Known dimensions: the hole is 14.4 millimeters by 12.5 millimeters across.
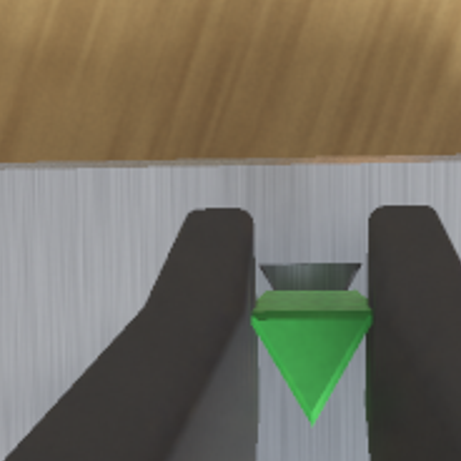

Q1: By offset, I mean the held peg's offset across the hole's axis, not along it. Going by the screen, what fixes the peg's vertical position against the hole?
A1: Bring it higher
